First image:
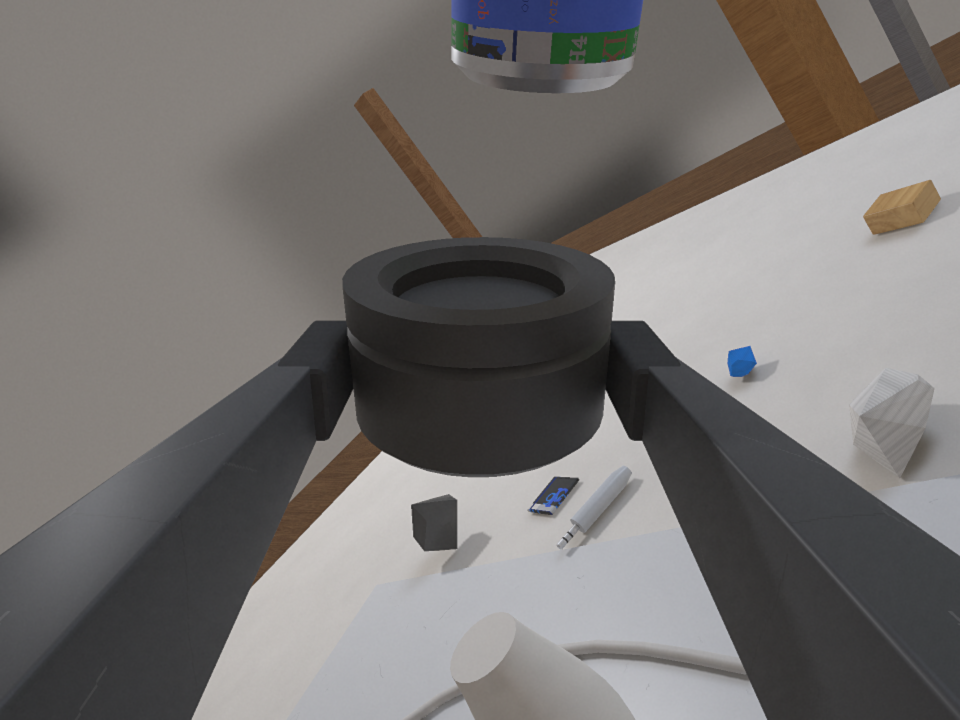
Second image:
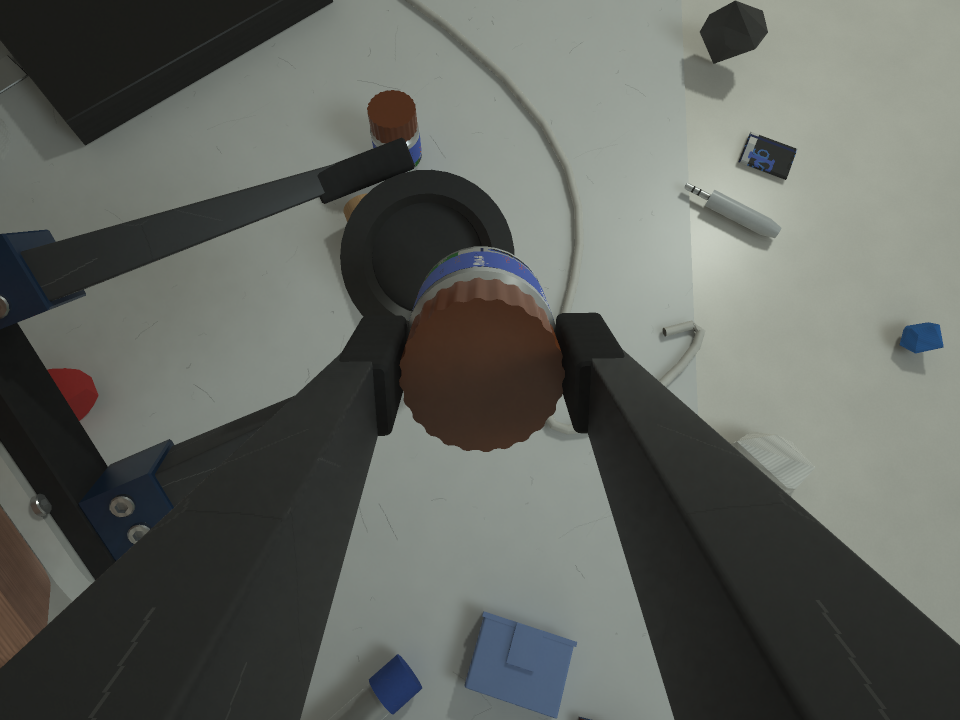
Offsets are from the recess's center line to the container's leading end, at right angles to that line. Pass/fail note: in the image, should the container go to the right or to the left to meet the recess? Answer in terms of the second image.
To the left
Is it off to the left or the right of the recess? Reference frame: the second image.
right
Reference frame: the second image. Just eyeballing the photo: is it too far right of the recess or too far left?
It's too far right.
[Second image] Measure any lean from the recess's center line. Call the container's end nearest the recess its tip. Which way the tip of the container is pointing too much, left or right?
It points too much to the right.
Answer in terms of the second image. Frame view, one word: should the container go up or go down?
up
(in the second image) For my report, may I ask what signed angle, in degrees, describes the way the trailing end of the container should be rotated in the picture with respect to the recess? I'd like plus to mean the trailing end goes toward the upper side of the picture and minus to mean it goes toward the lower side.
+5°
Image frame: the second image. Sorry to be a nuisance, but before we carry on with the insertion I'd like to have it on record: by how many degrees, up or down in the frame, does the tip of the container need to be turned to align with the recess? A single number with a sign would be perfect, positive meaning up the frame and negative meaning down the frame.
-5°
